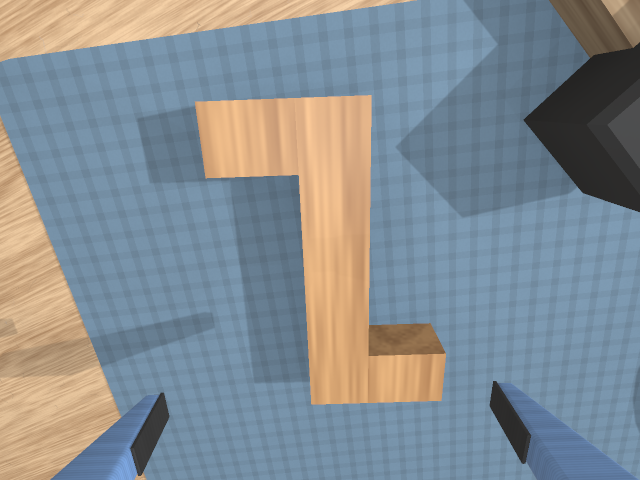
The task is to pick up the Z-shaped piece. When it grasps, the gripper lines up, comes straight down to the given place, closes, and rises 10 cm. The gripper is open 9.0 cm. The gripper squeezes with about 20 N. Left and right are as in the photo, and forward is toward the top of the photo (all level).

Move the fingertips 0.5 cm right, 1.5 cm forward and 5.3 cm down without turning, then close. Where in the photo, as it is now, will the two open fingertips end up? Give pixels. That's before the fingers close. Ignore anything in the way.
(226, 274) and (452, 266)

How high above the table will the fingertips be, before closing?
2.7 cm

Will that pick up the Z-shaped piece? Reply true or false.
false

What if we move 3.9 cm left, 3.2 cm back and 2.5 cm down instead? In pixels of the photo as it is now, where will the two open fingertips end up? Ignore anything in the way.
(99, 421) and (341, 413)

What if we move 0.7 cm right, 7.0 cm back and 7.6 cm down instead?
(252, 397) and (420, 392)

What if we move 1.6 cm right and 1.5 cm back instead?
(227, 443) and (536, 433)
